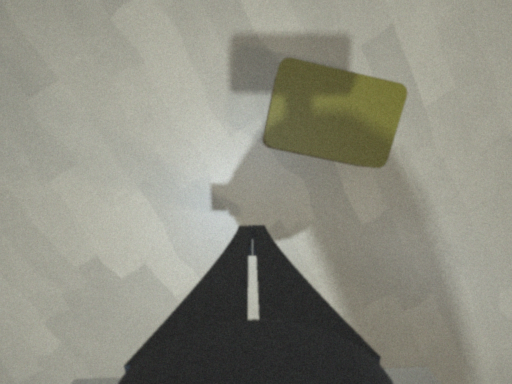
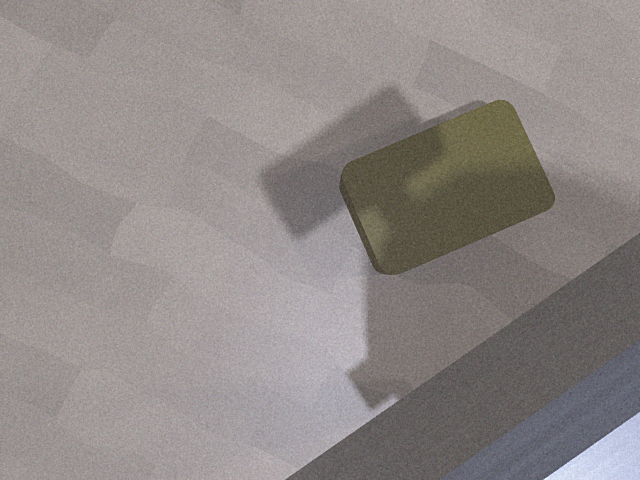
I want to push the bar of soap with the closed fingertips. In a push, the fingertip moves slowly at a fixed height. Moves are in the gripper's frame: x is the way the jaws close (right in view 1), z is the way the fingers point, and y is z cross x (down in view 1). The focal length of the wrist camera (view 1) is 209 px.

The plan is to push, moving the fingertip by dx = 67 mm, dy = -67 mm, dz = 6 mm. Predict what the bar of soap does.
It slides, and turns counterclockwise by about 25° (seen from above).

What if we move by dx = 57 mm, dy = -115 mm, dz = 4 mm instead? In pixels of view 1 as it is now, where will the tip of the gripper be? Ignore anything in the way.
[343, 49]
